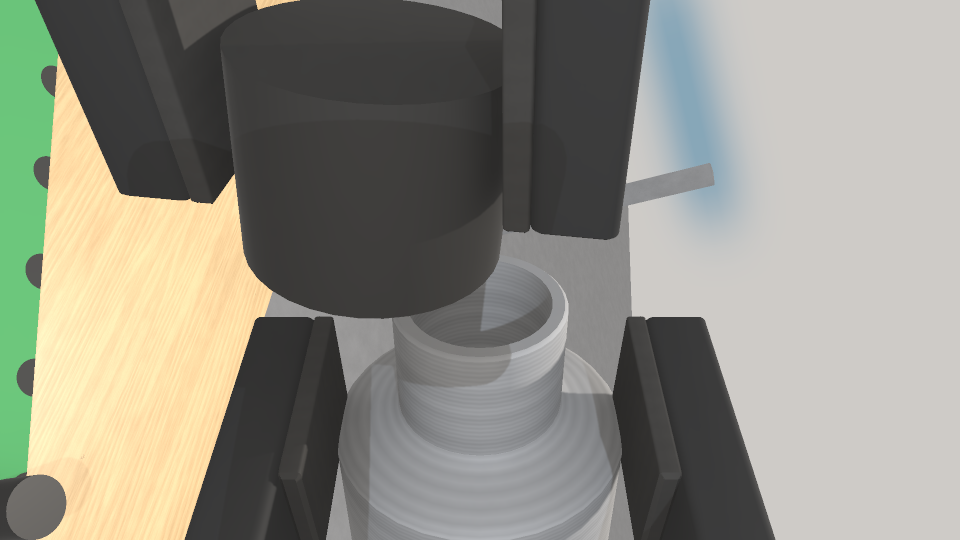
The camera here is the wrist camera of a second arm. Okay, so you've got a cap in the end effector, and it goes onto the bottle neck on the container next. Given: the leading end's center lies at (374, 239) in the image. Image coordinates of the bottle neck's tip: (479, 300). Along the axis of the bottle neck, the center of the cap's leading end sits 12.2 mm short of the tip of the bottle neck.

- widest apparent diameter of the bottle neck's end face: 170 px
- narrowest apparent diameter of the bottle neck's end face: 103 px
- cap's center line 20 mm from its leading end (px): (377, 59)
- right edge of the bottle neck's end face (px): (563, 296)
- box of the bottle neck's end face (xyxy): [394, 253, 565, 356]
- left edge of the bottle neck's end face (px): (394, 304)
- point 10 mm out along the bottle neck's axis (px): (479, 231)
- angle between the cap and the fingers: 9.5 degrees
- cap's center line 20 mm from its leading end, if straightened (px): (357, 57)
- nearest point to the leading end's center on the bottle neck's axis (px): (479, 214)

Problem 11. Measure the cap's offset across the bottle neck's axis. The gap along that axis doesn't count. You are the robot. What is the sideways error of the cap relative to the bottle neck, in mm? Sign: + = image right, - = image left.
-11.8 mm

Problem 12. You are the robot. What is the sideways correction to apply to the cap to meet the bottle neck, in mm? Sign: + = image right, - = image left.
+11.8 mm

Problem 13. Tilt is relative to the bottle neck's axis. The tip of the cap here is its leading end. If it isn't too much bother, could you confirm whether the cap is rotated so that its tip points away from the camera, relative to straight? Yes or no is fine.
Yes

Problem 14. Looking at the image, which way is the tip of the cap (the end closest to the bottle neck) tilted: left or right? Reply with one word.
left

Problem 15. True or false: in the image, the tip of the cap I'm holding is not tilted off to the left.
False

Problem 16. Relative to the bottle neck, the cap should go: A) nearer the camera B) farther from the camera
B
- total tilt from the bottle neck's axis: 5.5 degrees
